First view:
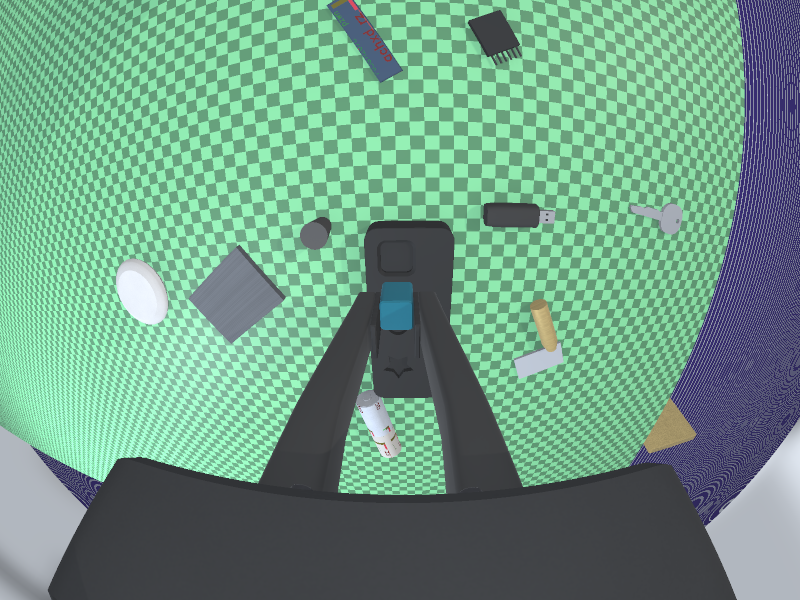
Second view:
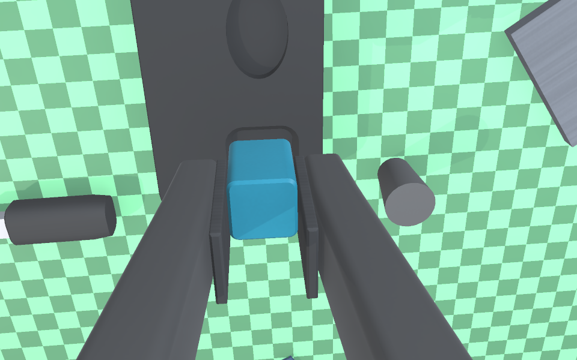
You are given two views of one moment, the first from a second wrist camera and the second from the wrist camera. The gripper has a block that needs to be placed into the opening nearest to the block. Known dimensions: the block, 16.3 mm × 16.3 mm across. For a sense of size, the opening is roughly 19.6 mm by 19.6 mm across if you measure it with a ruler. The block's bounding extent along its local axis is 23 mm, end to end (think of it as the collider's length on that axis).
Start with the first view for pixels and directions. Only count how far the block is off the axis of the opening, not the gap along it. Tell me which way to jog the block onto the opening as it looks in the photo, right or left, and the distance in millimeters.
Left, 1.5 millimeters
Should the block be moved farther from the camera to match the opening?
No
